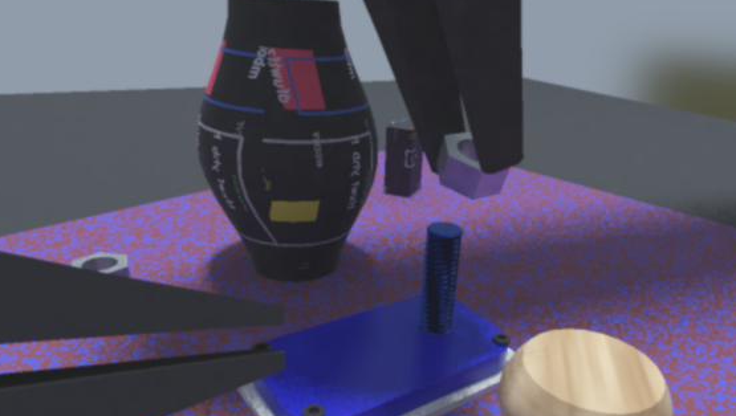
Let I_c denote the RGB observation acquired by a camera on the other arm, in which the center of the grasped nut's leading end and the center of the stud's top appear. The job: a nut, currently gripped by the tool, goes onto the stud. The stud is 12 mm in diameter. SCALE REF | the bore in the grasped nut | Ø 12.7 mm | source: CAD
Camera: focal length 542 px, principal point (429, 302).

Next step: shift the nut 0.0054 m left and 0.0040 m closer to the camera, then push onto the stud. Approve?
No. Swing the nut's tail end 11 degrees left and 15 degrees farther from the camera, pivoting on its lower end. Then make that move, and slide it straight on.
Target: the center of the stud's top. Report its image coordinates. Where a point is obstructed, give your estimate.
(445, 228)
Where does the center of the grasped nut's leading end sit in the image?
(467, 179)
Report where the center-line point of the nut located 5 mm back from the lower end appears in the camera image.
(472, 165)
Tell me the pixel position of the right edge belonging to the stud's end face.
(462, 229)
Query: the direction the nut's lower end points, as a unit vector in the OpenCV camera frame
[-0.24, 0.68, 0.69]
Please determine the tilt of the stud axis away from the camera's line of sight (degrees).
68 degrees
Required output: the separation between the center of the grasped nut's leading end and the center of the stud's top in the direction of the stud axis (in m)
0.0153 m
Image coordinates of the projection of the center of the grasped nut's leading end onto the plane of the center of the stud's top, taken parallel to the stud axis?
(462, 225)
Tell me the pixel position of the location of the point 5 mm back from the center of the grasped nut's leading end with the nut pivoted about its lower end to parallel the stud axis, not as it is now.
(469, 163)
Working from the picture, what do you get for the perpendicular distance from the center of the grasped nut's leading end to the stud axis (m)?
0.0067 m
